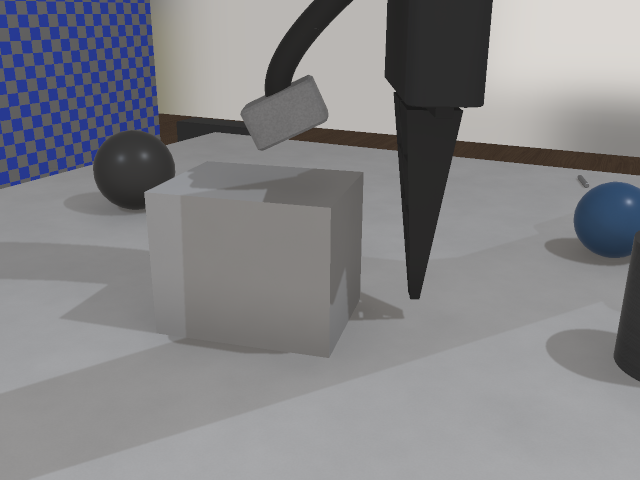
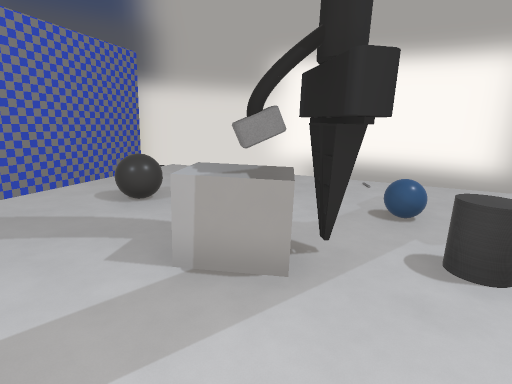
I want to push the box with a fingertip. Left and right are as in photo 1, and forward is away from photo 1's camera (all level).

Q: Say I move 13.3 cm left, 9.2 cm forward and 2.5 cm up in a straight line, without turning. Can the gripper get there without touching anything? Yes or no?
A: No
